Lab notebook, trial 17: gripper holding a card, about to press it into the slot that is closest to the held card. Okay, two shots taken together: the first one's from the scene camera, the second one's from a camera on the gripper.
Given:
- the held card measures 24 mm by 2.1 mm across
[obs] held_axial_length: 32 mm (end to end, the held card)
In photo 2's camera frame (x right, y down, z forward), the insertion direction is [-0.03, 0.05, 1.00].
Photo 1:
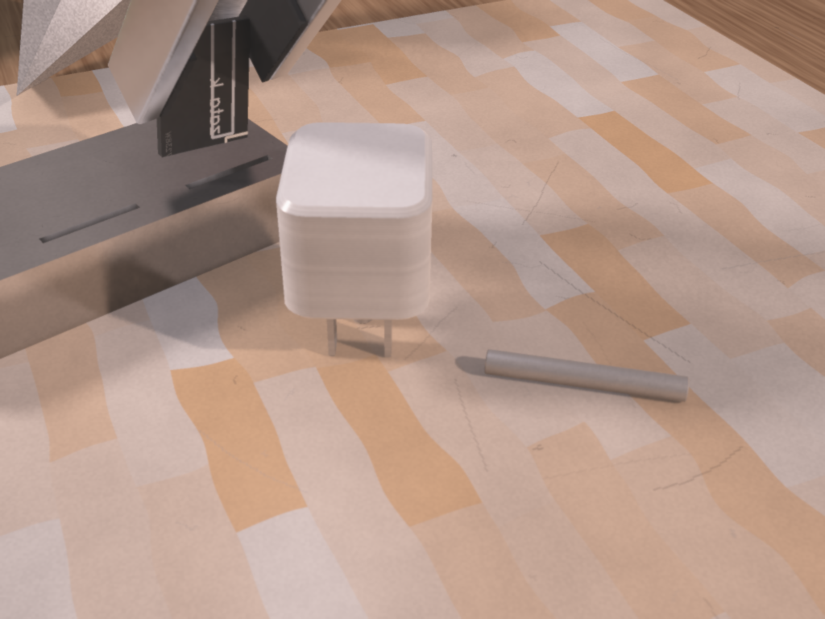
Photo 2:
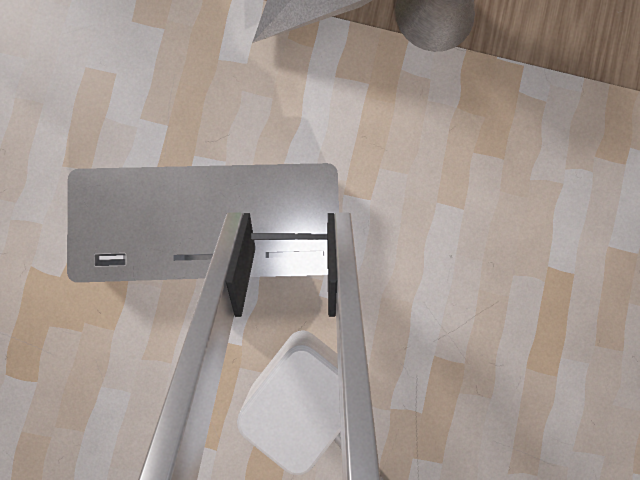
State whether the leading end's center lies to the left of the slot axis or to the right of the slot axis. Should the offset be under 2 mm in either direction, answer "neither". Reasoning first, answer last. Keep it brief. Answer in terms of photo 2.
Leading end at (286, 237), slot at (295, 254)
Gap along the axis ≈ 5.4 mm
Pushed straight in, it lands at (287, 238)
Its miss has a component of 7.5 px to the left
Scale that way ≈ 2.41 px/mm
Offset = 7.5 / 2.41 = 3.1 mm
So: Left
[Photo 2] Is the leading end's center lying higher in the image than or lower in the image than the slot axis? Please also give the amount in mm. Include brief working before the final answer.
Leading end at (286, 237), slot at (295, 254)
Gap along the axis ≈ 5.4 mm
Pushed straight in, it lands at (287, 238)
Its miss has a component of 15.8 px toward the top of the picture
Scale that way ≈ 2.41 px/mm
Offset = 15.8 / 2.41 = 6.6 mm
So: Higher, 6.6 mm
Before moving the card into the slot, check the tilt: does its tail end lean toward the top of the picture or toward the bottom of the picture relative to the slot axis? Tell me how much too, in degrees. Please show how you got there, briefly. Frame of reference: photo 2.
Leading end at (286, 237)
30 mm back along its center line: (289, 236)
If it were straight, that would be at (280, 231)
The difference has a component of 4.8 px toward the bottom of the picture
At about 3.16 px/mm, that's 4.8 / 3.16 = 1.5 mm
Its tail end leans asin(1.5 / 30) = 3° that way, so its leading end points toward the top of the picture
So: Down, 3 degrees
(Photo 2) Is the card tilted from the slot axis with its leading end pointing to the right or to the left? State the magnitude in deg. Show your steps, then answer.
Leading end at (286, 237)
30 mm back along its center line: (289, 236)
If it were straight, that would be at (280, 231)
The difference has a component of 9.0 px to the right
At about 3.17 px/mm, that's 9.0 / 3.17 = 2.8 mm
Its tail end leans asin(2.8 / 30) = 5° that way, so its leading end points to the left
So: Left, 5 degrees
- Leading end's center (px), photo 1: (203, 146)
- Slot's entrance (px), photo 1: (229, 171)
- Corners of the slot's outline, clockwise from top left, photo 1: (184, 185), (267, 154), (273, 158), (189, 189)
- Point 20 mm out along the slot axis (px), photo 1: (221, 99)
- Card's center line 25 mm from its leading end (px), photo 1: (203, 52)
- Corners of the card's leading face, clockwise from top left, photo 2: (256, 234), (316, 235), (316, 240), (256, 240)
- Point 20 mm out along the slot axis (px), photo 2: (292, 253)
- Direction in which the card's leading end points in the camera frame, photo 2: [-0.13, 0.00, 0.99]
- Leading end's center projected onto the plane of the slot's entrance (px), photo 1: (206, 164)
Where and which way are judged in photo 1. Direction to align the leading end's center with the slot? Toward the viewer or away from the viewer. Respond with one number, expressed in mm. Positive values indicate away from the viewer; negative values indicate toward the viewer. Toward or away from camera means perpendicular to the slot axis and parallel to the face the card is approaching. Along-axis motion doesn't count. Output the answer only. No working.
-4.6
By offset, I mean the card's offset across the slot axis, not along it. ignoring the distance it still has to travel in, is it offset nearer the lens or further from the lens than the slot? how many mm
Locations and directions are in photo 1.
further from the lens, 4.6 mm
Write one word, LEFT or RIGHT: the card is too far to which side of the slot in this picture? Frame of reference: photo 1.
LEFT
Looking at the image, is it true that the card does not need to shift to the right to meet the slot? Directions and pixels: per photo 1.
No
